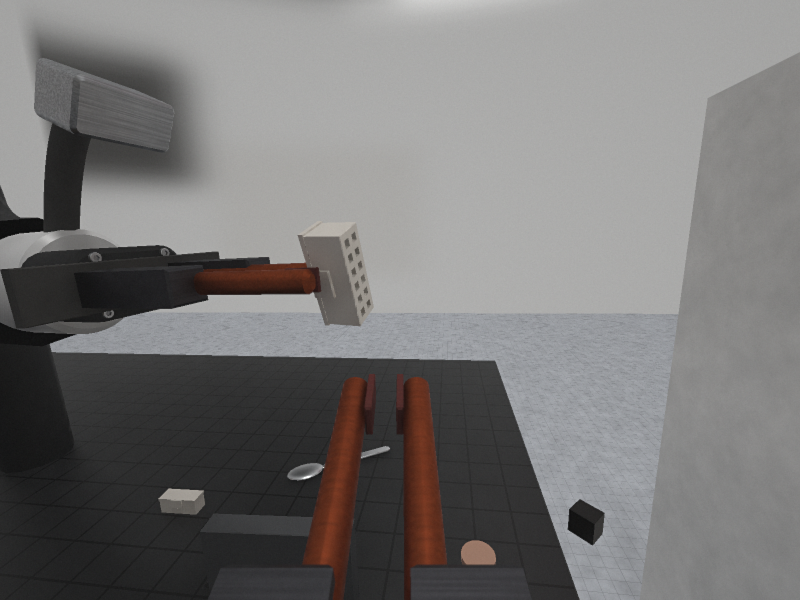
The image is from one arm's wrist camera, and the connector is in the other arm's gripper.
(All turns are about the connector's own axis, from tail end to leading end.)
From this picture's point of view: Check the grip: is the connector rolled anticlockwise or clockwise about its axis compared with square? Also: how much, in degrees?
20° anticlockwise

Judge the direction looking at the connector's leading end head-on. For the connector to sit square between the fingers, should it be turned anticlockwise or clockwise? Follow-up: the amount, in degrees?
20° clockwise
